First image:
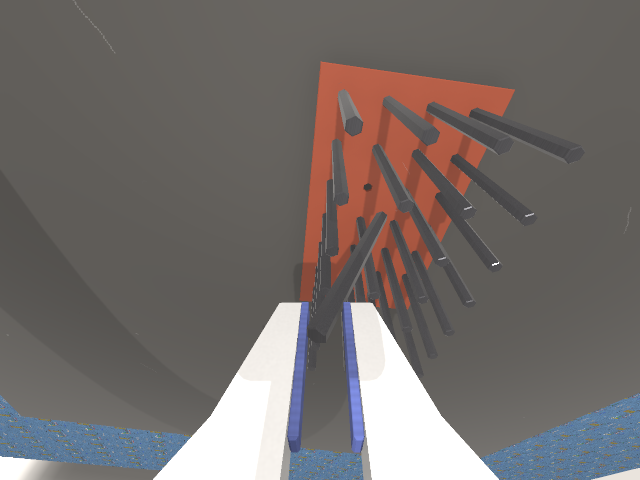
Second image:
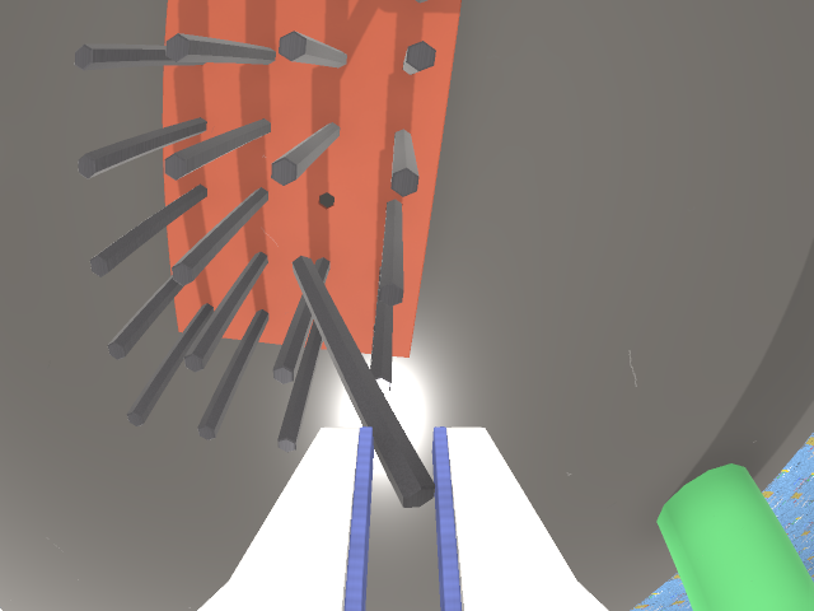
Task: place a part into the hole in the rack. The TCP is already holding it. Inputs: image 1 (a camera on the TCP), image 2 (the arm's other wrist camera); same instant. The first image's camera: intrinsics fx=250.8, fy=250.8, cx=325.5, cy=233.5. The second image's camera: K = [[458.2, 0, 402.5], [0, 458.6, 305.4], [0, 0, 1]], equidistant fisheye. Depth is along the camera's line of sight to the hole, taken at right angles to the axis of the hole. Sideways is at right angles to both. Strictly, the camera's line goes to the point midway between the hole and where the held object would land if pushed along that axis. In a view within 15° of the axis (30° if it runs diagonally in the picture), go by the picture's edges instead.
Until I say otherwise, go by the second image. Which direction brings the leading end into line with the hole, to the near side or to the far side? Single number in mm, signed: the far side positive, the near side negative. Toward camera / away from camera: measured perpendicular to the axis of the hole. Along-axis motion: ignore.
-5
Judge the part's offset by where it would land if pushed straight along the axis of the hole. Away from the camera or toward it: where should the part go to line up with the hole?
Toward it
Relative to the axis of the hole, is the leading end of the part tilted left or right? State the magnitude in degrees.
left, 23°
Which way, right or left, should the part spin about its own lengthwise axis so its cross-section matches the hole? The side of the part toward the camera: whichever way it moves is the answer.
right
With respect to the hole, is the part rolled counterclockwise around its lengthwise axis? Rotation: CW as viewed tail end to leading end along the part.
yes
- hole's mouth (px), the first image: [367, 187]
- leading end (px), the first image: [381, 216]
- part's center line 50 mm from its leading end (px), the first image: [347, 278]
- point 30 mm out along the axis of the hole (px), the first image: [374, 212]
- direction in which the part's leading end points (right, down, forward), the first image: [0.39, -0.45, 0.80]
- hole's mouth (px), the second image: [326, 200]
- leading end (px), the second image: [301, 264]
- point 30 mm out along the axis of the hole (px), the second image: [311, 228]
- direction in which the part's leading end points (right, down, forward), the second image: [-0.39, -0.53, 0.75]
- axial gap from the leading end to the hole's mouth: 43 mm
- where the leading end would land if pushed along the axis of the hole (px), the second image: [325, 215]
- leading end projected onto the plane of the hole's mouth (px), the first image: [369, 179]
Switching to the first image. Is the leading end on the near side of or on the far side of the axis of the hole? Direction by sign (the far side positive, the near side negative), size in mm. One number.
-5
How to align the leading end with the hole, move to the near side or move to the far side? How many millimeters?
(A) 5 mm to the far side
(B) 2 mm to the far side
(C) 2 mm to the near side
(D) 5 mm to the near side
A
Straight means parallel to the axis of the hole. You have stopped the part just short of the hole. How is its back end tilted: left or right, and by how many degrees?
Left, 19°
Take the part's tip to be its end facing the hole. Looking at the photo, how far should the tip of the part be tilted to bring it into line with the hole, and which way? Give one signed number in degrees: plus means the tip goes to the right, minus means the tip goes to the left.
-19°
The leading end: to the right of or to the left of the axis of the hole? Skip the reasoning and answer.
right
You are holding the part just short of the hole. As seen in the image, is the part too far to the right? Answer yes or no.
Yes
